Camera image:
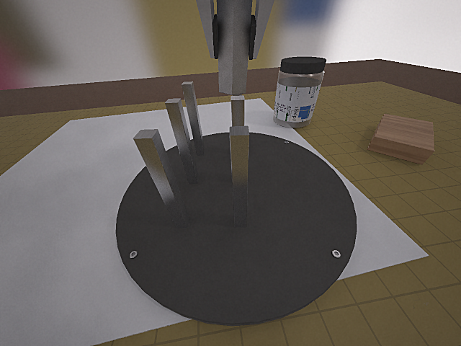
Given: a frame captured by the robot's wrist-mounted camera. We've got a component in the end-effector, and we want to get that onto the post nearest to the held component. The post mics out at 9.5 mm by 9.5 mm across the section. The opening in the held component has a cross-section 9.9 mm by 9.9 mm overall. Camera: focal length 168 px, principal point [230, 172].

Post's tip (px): [237, 97]
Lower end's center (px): [232, 90]
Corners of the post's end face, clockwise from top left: [231, 96], [244, 95], [244, 99], [230, 100]
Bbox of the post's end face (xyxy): [230, 95, 244, 100]
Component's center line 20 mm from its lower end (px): [233, 55]
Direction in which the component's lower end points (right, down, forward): [-0.02, 0.75, 0.66]
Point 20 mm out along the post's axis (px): [237, 64]
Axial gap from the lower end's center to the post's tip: 5.3 mm
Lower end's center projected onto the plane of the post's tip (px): [233, 98]
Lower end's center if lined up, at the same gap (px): [237, 89]
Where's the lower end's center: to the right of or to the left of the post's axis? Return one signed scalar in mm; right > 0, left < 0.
-3.3
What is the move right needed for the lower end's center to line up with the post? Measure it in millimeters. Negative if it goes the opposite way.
3.3
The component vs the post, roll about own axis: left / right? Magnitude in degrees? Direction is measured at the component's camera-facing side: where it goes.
3° left
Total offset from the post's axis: 3.4 mm
